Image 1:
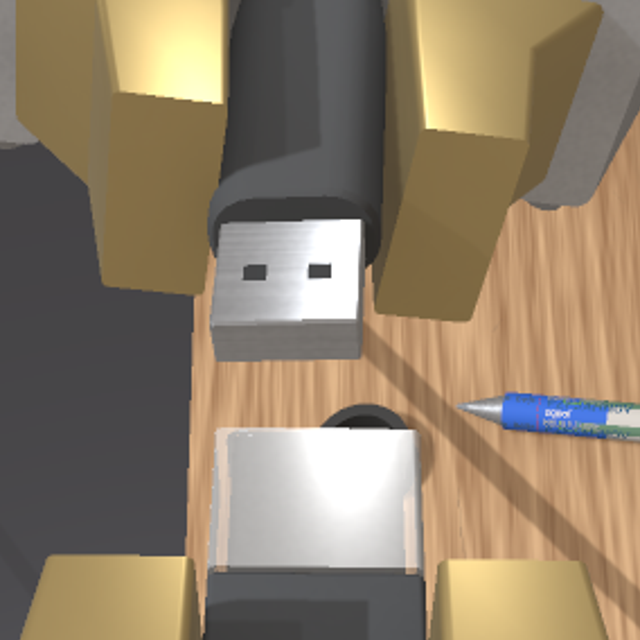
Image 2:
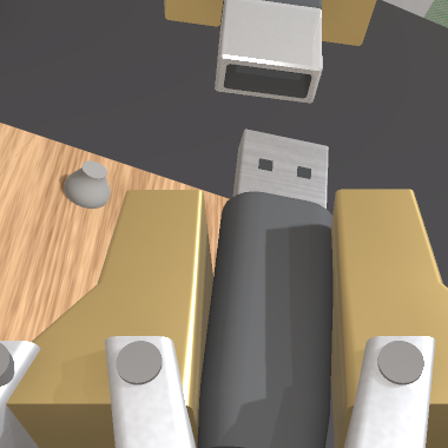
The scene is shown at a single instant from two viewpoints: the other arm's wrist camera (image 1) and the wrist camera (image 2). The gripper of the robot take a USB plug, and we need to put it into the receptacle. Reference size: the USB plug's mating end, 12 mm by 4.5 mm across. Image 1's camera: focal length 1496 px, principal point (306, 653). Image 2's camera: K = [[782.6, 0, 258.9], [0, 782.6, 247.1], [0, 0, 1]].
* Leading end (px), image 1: (285, 342)
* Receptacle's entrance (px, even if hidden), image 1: (317, 458)
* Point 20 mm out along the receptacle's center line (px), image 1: (319, 274)
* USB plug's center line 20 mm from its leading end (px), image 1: (298, 178)
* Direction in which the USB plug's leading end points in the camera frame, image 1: [-0.05, 0.83, -0.55]
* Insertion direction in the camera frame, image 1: [-0.01, 0.84, -0.55]
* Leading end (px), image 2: (283, 146)
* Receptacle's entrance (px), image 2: (267, 81)
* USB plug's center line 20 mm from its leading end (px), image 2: (274, 268)
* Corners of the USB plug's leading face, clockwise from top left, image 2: (244, 127), (329, 145), (320, 164), (238, 148)
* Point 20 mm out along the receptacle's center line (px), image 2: (262, 189)
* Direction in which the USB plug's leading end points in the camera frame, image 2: [0.07, -0.84, 0.54]
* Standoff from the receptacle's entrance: 12 mm
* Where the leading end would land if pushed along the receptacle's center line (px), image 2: (285, 83)
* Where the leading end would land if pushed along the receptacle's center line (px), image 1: (282, 458)

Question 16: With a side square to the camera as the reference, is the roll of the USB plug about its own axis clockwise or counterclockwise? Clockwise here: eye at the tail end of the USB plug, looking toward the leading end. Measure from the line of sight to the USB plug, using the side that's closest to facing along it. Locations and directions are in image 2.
Clockwise

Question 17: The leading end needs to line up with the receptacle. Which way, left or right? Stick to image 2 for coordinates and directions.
Left

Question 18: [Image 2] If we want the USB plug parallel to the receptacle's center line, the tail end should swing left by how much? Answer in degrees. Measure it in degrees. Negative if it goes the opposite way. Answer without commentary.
-2

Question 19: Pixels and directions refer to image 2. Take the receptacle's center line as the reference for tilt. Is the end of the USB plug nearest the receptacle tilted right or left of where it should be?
right

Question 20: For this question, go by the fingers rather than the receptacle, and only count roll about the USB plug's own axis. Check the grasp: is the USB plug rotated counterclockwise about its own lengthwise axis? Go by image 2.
No

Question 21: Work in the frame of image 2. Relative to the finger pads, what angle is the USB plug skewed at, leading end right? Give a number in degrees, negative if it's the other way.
4

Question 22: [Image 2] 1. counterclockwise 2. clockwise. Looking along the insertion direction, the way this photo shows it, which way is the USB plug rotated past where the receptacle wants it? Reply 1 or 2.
2
